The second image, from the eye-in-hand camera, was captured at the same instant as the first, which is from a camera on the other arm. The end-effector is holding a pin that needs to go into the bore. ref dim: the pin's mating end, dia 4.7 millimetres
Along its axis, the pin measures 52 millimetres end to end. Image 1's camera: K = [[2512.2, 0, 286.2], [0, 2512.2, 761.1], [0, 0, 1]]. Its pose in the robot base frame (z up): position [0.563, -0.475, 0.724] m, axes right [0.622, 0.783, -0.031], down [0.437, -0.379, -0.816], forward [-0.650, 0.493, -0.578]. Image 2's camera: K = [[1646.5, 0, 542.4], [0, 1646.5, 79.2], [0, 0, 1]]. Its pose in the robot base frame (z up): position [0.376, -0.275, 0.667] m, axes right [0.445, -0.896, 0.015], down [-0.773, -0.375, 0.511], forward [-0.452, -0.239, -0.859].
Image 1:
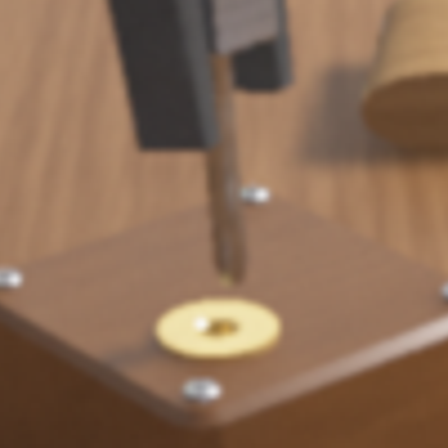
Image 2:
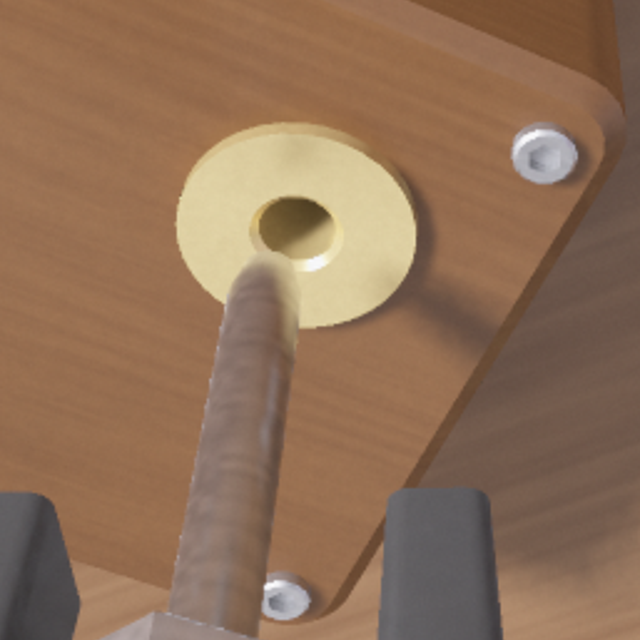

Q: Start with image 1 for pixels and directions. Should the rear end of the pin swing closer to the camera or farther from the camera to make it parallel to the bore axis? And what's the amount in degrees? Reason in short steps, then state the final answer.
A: Tip at (232, 280)
30 mm back along its center line: (212, 63)
If it were straight, that would be at (222, 62)
The difference has a component of 0.2 px closer to the camera
At about 2.75 px/mm, that's 0.2 / 2.75 = 0.1 mm
Its rear end leans asin(0.1 / 30) = 0° that way
=> 0°
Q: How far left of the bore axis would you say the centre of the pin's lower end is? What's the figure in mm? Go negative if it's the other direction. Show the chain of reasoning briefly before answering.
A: Tip at (232, 280), bore at (218, 327)
Gap along the axis ≈ 6.9 mm
Pushed straight in, it lands at (235, 327)
Its miss has a component of 16.9 px right
Scale that way ≈ 7.36 px/mm
Offset = 16.9 / 7.36 = 2.3 mm
=> -2.3
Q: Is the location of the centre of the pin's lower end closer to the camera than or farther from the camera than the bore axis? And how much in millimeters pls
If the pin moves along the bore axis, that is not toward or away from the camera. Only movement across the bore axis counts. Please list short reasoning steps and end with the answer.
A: Image 1: tip at (232, 280), bore at (218, 327)
Image 2: tip at (269, 270), bore at (296, 234)
Let g be the gap along the axis, d the offset away from image 1's camera, and s the offset to the right in image 1
s ≈ 2.3 mm
In image 1 it looks 6.1 mm out along the axis: 0.9 g + 0.43 d = 6.1
In image 2 it looks -1.3 mm across the axis (right is positive): -0.76 d - 0.65 s = -1.3
Solving: g = 6.9 mm, d = -0.3 mm
=> 0.3 mm closer
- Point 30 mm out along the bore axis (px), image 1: (207, 114)
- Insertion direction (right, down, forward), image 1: [0.03, 0.82, 0.58]
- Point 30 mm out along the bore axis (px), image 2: (231, 572)
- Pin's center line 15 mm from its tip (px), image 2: (242, 441)
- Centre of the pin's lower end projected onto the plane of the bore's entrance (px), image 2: (282, 207)
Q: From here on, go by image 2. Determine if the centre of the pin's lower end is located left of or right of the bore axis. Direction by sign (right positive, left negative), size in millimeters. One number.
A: -1.3
